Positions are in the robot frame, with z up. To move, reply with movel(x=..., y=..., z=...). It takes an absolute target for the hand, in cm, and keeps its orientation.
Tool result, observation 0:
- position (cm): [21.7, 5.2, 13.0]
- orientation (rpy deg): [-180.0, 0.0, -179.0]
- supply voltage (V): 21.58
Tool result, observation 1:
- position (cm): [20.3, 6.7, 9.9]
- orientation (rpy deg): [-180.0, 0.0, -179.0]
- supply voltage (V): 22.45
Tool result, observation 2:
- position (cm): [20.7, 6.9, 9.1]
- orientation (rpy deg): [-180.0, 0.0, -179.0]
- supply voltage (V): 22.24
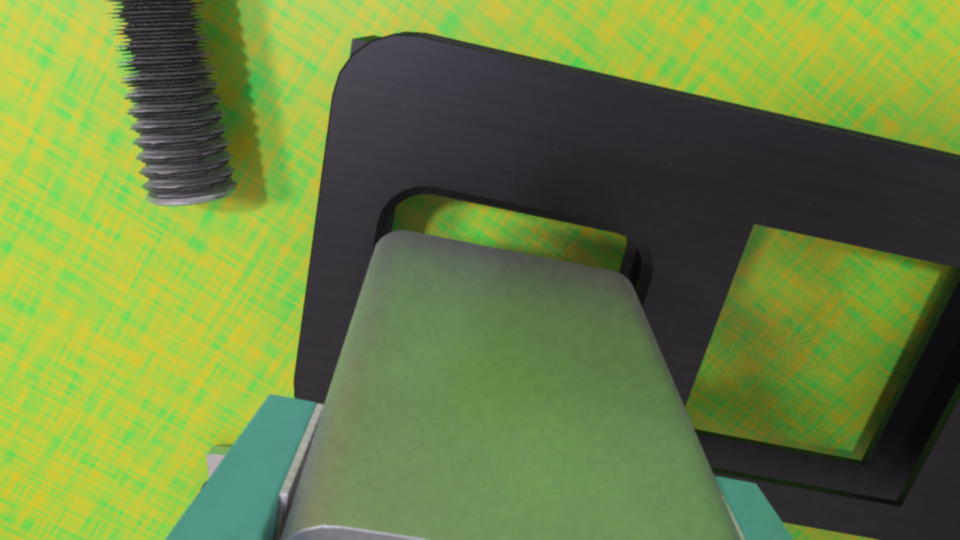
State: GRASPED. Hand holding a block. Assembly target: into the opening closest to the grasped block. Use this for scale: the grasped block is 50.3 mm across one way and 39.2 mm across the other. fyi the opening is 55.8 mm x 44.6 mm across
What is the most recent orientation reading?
[-180.0, 0.0, -179.0]
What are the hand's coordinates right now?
[20.7, 6.9, 9.1]
